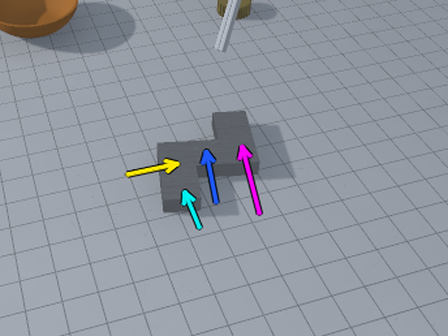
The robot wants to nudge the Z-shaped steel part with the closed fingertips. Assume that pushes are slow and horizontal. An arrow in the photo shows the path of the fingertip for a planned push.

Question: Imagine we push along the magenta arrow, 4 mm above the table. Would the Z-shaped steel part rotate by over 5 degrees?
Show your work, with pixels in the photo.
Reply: The push goes from (259, 213) to (242, 147).
In the photo, it goes mostly up.
The center of mass is at (207, 158).
The push's line passes right of the center of mass.
Pushing up, right of the center of mass, turns it counterclockwise.
Answer: Yes.
